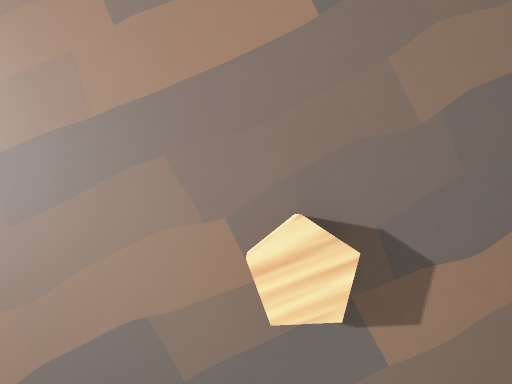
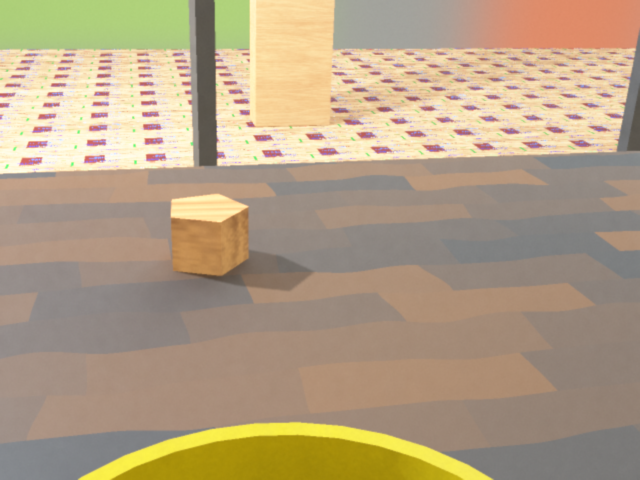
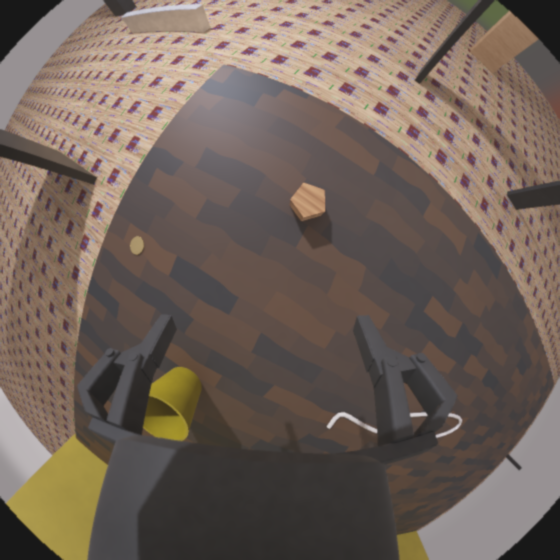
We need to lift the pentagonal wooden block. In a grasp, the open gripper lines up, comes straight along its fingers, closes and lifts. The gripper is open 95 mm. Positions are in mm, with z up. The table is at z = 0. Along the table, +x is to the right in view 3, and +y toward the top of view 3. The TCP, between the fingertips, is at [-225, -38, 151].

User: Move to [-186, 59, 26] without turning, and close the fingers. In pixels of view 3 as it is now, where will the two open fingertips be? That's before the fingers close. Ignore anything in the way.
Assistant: [264, 196] and [352, 198]

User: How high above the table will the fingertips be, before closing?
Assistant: 26 mm

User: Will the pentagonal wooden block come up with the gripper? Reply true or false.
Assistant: true

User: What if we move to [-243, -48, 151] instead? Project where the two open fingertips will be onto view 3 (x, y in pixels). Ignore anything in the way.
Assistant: [150, 337] and [320, 343]

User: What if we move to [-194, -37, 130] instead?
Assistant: [237, 312] and [389, 309]

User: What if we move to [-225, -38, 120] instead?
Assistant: [195, 308] and [339, 308]

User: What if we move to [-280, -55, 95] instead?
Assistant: [151, 318] and [259, 323]

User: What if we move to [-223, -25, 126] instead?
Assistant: [193, 292] and [346, 291]

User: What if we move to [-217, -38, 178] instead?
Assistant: [163, 341] and [391, 341]

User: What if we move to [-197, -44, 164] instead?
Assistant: [218, 345] and [412, 338]

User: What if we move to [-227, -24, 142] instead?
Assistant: [177, 294] and [348, 293]
